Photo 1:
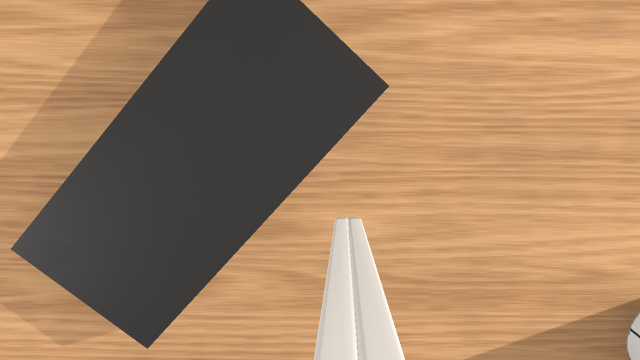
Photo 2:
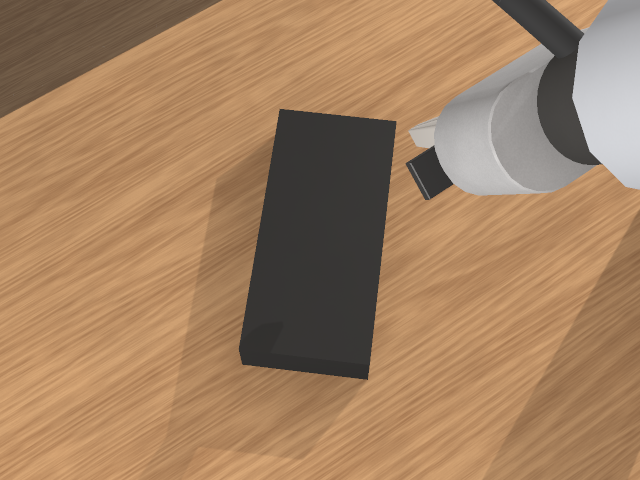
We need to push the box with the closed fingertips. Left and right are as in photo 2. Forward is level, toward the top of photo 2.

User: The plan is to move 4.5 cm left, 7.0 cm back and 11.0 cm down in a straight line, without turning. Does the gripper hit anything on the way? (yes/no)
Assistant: yes
